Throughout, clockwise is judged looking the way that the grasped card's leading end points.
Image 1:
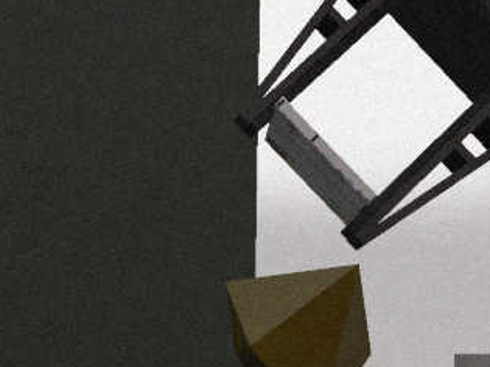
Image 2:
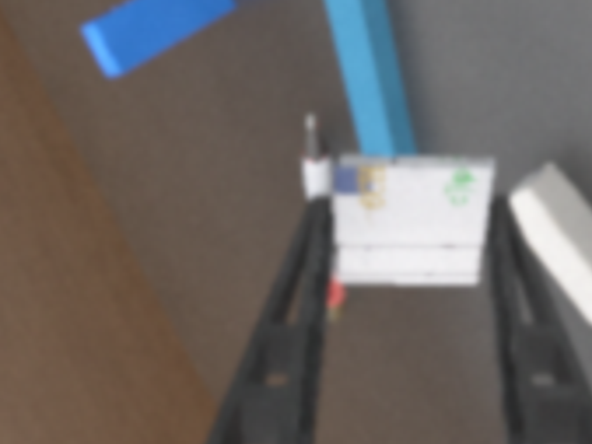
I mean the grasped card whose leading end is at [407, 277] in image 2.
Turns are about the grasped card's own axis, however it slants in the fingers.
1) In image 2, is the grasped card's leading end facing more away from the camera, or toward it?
away
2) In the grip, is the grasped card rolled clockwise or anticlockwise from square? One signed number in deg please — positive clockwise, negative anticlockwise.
0
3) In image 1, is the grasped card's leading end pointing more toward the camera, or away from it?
toward
